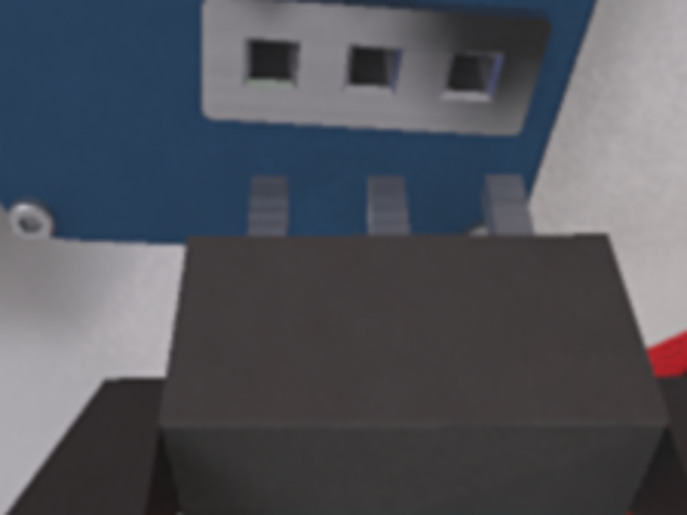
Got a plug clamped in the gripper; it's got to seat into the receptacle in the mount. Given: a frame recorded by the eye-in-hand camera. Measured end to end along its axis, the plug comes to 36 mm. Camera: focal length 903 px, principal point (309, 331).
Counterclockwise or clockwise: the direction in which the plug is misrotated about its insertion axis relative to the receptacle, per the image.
counterclockwise
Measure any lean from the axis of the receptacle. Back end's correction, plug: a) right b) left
a
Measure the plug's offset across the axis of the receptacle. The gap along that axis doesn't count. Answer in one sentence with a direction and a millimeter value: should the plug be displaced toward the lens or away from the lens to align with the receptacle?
It should be displaced 1.4 mm toward the lens.
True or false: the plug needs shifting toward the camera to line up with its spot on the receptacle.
True
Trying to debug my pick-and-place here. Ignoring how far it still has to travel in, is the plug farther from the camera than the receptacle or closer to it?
Farther
